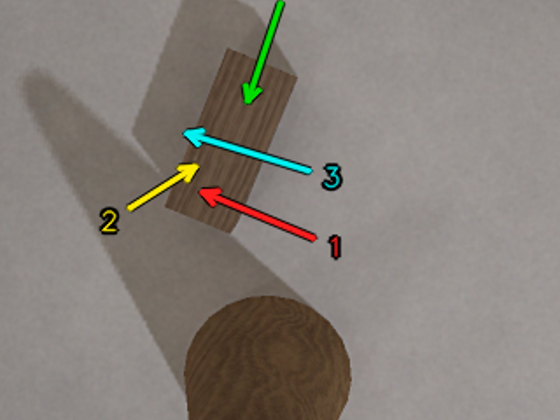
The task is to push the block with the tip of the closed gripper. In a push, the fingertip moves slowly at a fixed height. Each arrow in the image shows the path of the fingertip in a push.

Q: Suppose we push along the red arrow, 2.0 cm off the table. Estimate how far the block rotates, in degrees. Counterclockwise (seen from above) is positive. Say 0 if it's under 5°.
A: -29

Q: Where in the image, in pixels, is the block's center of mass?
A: [233, 139]

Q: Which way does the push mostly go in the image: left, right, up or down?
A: left

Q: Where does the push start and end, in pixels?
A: From [313, 238] to [202, 192]
